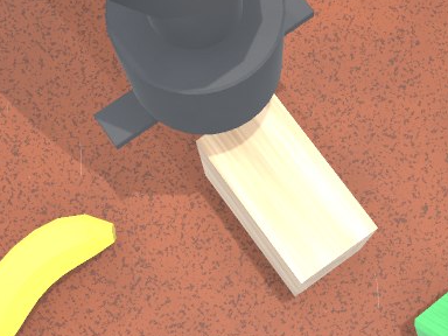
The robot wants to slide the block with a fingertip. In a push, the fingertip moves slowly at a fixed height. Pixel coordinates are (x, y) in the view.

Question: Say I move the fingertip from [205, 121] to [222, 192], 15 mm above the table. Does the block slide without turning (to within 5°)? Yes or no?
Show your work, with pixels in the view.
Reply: In the view, it goes mostly down.
The center of mass is at [283, 199]. Projected to the push's height, it's at [282, 206].
The push's line passes left of the center of mass.
Pushing down, left of the center of mass, turns it counterclockwise.
Answer: No
